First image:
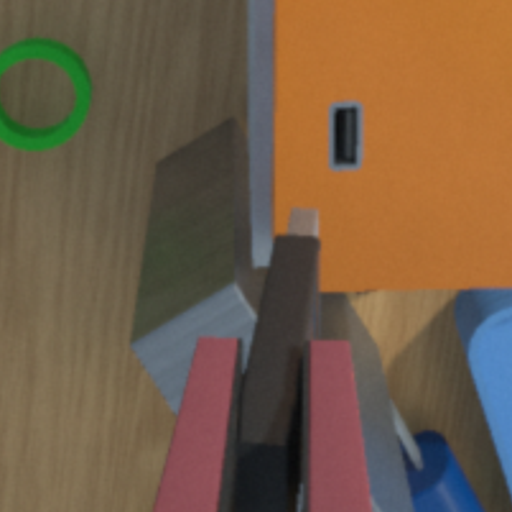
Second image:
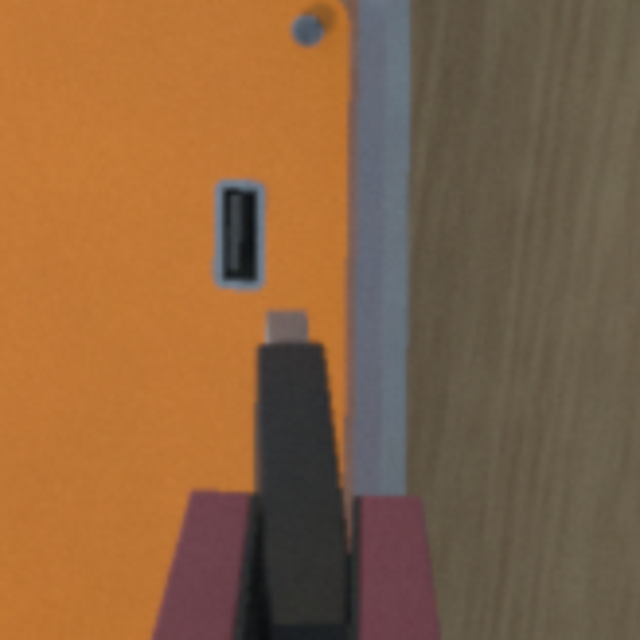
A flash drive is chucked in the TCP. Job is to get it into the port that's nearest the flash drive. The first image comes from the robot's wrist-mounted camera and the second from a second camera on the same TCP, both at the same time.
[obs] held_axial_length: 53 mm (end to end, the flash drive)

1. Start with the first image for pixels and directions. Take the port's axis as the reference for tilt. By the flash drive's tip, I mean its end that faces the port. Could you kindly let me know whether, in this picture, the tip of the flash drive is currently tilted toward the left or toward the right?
The tip is tilted toward the right.

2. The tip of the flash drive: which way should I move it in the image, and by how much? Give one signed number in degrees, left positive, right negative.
9°

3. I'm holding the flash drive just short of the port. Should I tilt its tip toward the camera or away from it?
Toward the camera.

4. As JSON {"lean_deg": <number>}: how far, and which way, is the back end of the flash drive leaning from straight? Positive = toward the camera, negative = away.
{"lean_deg": 3}
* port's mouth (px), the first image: [345, 136]
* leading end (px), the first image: [304, 242]
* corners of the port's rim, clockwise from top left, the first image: [334, 107], [357, 106], [356, 165], [333, 165]
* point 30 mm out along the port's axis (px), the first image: [365, 218]
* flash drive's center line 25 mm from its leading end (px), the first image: [287, 340]
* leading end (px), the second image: [285, 364]
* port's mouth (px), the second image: [239, 234]
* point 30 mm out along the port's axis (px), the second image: [196, 337]
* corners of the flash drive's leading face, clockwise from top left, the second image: [265, 309], [306, 309], [305, 419], [264, 420]
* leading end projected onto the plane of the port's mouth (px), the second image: [322, 235]
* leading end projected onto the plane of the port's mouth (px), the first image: [291, 139]
